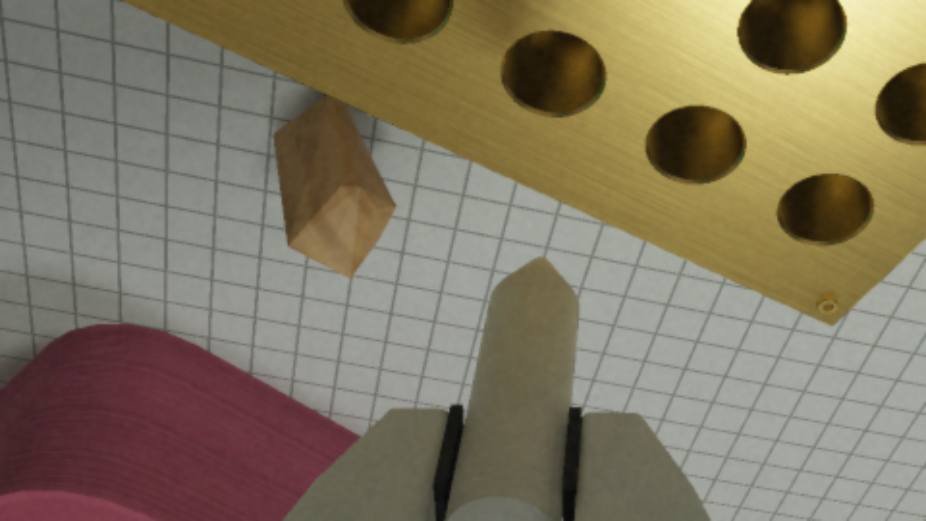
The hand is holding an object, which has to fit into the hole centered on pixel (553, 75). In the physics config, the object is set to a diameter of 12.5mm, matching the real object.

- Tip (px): (540, 266)
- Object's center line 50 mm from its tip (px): (507, 498)
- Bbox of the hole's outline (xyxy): [504, 33, 602, 114]
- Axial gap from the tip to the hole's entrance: 32.4 mm
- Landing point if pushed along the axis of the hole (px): (554, 127)
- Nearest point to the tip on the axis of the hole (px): (538, 212)

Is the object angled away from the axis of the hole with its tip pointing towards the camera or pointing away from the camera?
Away

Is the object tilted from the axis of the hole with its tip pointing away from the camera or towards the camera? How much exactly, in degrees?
Away, 13°

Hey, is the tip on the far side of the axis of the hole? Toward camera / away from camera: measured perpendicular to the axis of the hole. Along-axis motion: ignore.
Yes

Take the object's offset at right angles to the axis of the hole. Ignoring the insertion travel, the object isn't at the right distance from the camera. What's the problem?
It's too far from the camera.
